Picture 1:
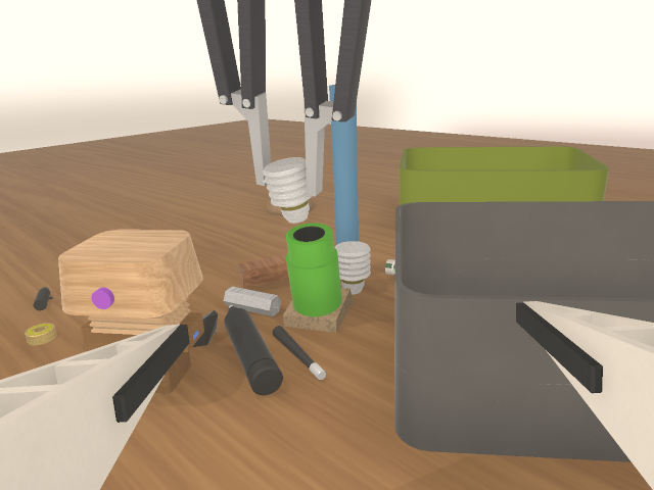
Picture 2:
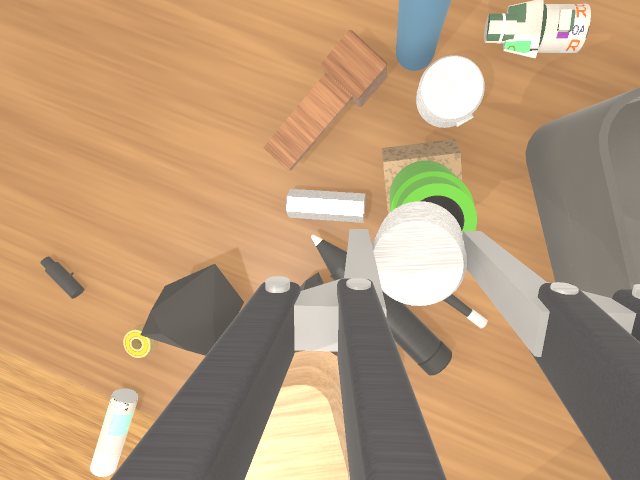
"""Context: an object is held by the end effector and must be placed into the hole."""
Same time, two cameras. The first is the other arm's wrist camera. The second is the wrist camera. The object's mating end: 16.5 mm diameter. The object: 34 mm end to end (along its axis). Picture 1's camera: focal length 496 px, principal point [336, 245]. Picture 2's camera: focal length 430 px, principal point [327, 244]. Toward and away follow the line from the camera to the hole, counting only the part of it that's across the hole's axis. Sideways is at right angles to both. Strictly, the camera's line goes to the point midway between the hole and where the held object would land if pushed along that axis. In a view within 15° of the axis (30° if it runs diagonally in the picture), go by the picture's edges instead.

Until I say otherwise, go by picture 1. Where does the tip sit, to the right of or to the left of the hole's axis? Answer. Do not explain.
Left
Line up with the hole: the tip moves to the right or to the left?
Right
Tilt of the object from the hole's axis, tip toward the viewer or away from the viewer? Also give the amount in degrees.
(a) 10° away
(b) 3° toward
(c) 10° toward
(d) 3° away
b
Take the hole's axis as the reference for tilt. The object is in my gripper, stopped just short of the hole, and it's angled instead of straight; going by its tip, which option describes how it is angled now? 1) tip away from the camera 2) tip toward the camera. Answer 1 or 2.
2
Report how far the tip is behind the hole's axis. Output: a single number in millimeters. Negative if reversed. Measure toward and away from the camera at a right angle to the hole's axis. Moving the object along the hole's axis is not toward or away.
2.6
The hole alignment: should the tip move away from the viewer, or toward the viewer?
Toward
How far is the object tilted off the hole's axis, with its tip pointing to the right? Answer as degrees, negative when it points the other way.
6
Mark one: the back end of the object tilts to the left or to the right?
left
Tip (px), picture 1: [297, 219]
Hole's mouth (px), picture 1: [309, 233]
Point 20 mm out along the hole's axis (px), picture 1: [305, 203]
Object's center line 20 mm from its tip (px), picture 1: [290, 187]
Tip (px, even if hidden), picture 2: [421, 230]
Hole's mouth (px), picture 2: [436, 222]
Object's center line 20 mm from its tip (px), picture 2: [418, 248]
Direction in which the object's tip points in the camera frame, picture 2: [0.24, -0.30, 0.93]
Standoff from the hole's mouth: 9.5 mm
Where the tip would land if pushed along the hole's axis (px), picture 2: [418, 223]
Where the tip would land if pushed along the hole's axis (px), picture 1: [299, 233]
